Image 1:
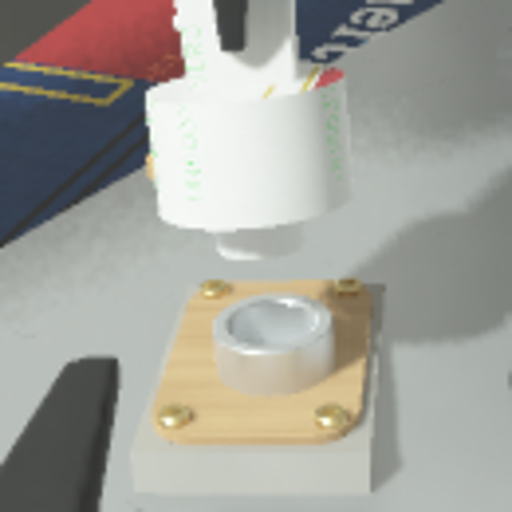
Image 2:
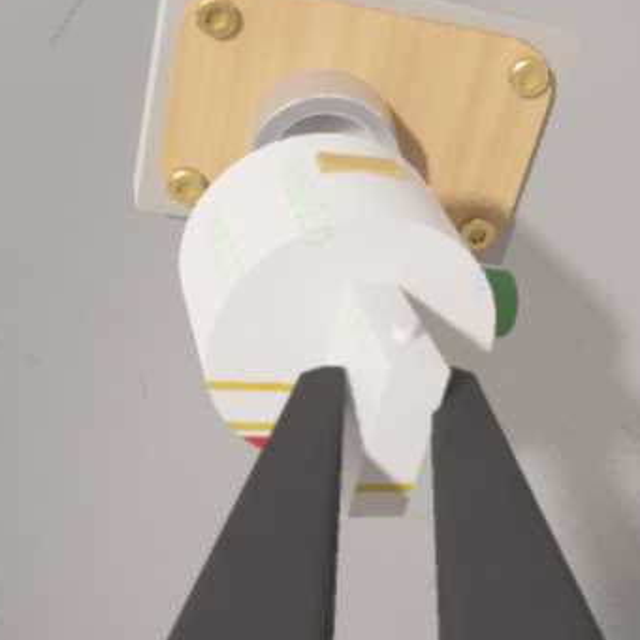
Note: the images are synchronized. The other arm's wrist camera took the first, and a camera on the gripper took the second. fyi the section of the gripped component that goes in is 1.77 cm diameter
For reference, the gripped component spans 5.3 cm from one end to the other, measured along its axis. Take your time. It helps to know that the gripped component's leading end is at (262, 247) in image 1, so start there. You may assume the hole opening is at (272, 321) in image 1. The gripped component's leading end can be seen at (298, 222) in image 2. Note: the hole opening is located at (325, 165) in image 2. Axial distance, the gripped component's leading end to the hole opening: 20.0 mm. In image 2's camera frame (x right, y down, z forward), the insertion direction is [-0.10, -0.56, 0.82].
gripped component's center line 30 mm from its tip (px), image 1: (246, 99)
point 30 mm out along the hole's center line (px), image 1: (260, 190)
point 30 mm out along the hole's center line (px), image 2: (337, 262)
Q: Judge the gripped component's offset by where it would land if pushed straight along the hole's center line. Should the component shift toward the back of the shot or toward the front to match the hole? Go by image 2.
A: Toward the back
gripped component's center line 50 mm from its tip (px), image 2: (390, 430)
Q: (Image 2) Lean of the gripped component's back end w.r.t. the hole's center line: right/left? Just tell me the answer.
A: right
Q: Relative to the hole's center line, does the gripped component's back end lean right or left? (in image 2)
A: right
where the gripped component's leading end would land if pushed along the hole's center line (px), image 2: (293, 160)
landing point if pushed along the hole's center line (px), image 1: (270, 334)
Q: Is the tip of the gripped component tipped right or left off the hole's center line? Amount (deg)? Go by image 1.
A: right, 1 degree
